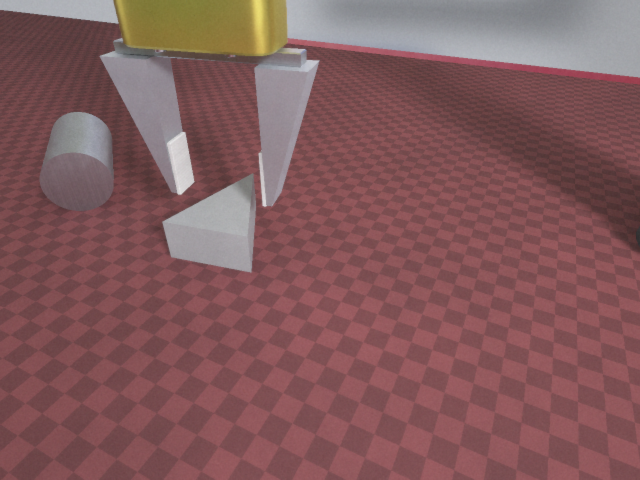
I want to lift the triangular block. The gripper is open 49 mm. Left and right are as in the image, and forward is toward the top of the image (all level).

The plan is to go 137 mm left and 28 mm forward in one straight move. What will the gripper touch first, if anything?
The solid steel rod
